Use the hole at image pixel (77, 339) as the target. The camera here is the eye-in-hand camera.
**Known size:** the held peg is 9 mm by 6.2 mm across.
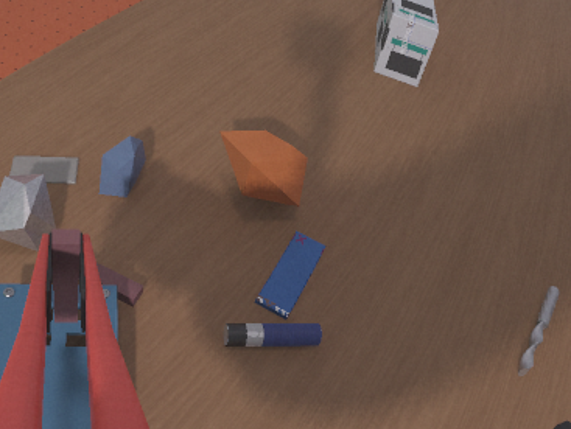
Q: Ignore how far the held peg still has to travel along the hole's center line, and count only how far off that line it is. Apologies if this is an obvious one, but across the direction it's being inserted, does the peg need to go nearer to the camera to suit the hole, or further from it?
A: nearer

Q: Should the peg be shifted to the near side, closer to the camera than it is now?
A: Yes

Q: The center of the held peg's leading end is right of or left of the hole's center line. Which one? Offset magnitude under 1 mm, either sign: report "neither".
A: left

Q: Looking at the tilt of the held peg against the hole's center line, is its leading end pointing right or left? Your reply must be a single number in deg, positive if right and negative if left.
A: -3

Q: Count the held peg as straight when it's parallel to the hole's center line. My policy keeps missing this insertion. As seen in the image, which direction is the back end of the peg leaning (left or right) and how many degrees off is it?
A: Right, 3 degrees

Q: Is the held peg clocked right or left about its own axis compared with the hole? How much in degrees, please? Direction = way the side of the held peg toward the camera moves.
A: right, 3°

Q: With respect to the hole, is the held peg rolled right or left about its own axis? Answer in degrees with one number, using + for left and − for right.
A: -3

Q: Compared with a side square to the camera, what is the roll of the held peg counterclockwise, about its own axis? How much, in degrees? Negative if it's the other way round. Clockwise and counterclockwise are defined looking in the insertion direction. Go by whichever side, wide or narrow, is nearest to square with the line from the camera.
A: 0
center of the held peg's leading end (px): (65, 315)
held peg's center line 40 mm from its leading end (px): (65, 252)
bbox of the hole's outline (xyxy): [65, 332, 88, 346]
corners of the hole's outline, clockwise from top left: (66, 332), (88, 333), (88, 346), (65, 346)
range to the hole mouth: 23.3 cm
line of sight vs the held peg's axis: 32°
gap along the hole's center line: 0.0145 m
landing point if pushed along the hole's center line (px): (67, 334)
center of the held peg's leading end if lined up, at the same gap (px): (75, 321)
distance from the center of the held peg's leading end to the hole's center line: 0.0048 m
